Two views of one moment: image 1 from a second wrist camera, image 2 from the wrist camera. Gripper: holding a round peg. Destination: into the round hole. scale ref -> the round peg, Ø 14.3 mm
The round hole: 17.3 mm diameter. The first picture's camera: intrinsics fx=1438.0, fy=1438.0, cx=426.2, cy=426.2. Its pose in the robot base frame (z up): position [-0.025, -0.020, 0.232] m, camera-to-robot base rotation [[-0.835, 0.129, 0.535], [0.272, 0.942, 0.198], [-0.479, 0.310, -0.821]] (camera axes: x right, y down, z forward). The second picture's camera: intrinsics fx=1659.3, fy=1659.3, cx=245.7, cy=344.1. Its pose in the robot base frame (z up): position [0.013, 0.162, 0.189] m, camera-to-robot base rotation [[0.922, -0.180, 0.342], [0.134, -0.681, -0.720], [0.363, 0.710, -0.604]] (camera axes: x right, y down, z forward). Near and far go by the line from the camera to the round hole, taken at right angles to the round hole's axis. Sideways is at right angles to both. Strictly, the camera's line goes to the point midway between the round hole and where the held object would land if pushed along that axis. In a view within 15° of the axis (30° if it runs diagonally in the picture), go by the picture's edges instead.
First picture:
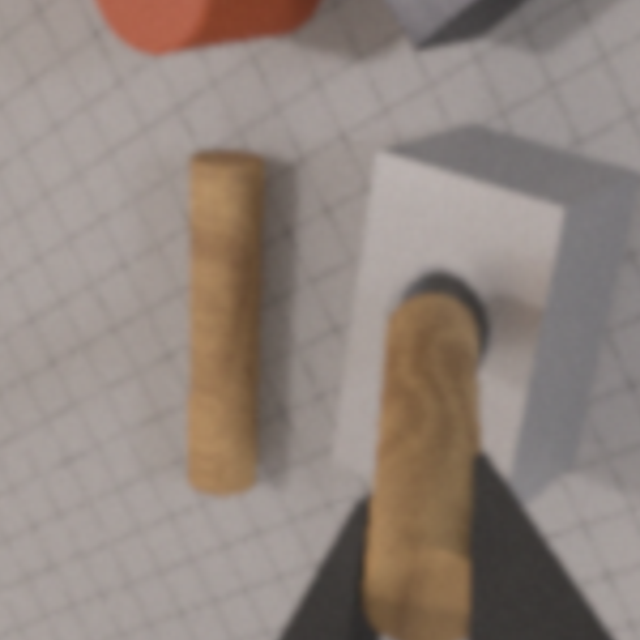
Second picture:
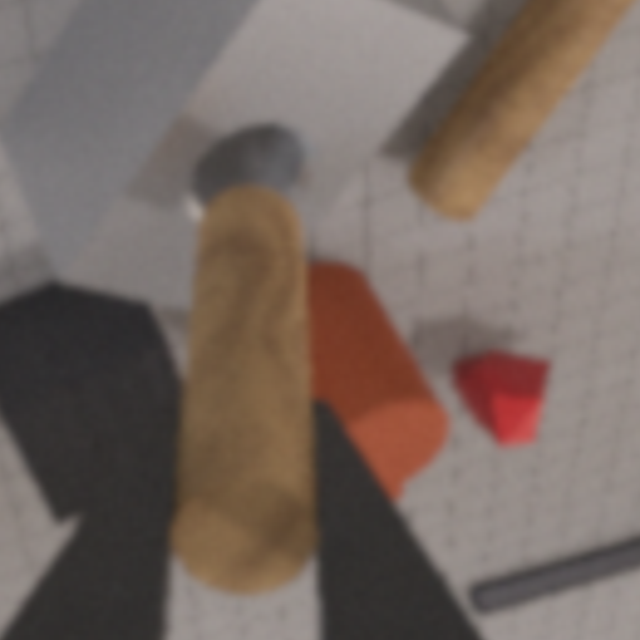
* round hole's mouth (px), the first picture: [439, 325]
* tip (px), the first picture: [430, 335]
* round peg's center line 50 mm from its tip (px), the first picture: [428, 510]
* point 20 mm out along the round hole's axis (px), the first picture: [377, 358]
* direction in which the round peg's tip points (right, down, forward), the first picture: [0.01, -0.49, 0.87]
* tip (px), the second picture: [249, 234]
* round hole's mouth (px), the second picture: [251, 177]
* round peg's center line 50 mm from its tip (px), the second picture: [246, 434]
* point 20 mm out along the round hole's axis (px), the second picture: [306, 276]
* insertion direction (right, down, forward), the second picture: [-0.36, -0.71, 0.60]
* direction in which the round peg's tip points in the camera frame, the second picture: [0.01, -0.49, 0.87]
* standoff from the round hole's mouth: 10.4 mm
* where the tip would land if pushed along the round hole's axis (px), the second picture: [222, 183]
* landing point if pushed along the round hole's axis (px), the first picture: [461, 319]
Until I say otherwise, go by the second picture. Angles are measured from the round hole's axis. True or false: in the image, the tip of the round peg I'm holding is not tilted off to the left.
True
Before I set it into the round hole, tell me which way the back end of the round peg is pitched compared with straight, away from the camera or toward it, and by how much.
Toward the camera by 26.9°
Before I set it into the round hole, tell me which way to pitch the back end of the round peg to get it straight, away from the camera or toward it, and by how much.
Away from the camera by 26.9°
